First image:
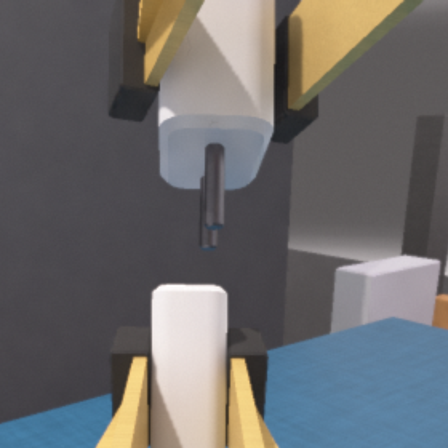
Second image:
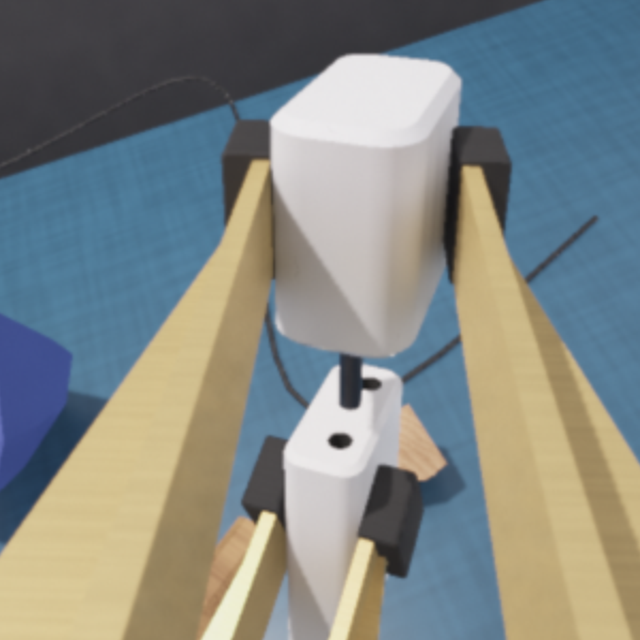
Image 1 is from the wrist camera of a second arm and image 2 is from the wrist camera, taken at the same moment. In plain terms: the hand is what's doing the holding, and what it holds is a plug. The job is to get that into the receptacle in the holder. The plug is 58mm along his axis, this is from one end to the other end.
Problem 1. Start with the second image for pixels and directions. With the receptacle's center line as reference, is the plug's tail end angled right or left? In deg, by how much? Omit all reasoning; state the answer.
0 deg
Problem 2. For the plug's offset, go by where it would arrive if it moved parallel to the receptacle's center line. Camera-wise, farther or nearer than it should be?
Nearer
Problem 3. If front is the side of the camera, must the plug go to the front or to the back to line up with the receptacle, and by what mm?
To the back, 5.0 mm.
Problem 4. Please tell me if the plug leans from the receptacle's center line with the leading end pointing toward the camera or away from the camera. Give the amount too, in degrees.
0 deg
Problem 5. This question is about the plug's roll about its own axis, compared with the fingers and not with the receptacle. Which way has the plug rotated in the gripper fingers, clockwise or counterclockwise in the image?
Clockwise
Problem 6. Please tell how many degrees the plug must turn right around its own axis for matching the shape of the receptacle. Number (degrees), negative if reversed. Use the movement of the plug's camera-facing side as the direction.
-2
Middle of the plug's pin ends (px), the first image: (210, 239)
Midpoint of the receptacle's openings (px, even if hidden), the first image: (197, 297)
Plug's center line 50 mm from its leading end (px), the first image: (213, 25)
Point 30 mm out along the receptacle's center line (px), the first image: (198, 172)
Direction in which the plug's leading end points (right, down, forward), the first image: [-0.01, 1.00, -0.03]
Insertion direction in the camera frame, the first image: [-0.01, 1.00, -0.03]
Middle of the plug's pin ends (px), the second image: (364, 375)
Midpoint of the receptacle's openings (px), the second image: (355, 410)
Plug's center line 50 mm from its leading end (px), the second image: (372, 131)
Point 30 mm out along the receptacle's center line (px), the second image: (359, 284)
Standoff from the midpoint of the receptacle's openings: 12.9 mm
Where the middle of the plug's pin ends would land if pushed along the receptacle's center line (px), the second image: (362, 427)
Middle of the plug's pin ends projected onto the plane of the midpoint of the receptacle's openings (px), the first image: (210, 294)
